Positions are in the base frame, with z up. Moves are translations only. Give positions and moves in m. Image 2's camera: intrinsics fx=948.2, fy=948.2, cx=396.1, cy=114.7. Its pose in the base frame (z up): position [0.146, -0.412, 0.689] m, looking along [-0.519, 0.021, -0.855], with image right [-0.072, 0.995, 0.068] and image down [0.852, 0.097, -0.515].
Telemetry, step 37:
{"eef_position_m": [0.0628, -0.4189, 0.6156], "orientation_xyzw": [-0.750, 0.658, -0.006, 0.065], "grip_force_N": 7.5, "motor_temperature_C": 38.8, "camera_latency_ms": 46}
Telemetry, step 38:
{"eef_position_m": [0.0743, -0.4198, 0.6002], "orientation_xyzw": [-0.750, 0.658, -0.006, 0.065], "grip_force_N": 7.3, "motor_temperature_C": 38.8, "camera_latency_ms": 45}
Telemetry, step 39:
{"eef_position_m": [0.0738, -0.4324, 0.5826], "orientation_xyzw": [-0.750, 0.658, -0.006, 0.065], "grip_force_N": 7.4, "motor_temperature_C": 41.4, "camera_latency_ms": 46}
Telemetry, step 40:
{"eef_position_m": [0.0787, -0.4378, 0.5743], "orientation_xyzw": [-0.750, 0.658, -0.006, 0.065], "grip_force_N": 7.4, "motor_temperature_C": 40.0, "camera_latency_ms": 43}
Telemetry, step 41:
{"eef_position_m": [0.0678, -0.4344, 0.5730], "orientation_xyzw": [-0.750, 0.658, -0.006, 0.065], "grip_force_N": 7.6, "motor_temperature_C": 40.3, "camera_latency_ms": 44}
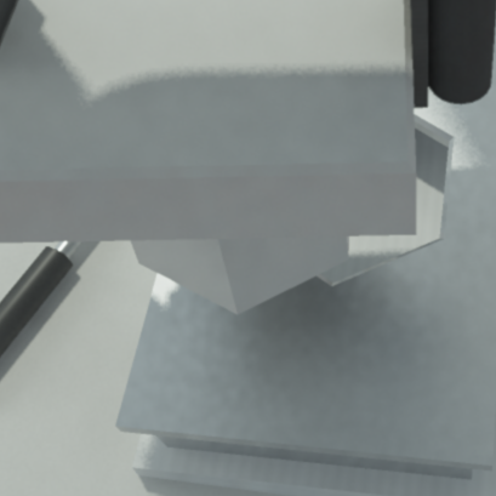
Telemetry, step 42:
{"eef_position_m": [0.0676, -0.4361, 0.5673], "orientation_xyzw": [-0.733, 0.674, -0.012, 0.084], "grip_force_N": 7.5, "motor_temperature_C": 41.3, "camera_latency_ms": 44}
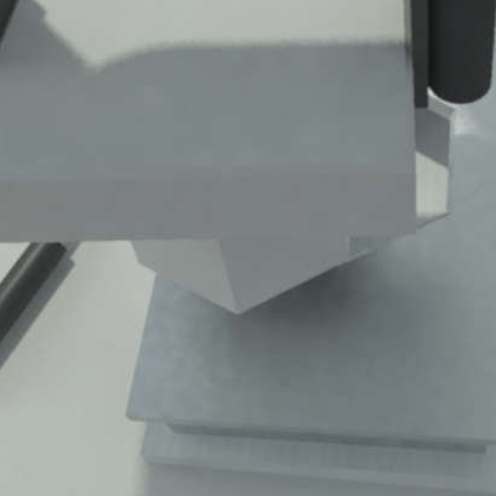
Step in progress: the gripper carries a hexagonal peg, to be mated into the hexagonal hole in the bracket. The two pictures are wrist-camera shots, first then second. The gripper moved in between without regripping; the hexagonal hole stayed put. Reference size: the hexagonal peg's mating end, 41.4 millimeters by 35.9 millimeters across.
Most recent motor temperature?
41.3 C
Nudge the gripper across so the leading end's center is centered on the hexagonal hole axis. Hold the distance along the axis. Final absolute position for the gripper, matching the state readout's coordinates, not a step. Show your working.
Now at [0.0676, -0.4361, 0.5673]
Move by [-0.0190, 0.0155, 0.0017]
x: 0.0676 - 0.0190 = 0.0486
y: -0.4361 + 0.0155 = -0.4206
z: 0.5673 + 0.0017 = 0.5690
Answer: [0.0486, -0.4206, 0.5690]
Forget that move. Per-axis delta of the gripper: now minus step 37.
[0.0048, -0.0172, -0.0483]
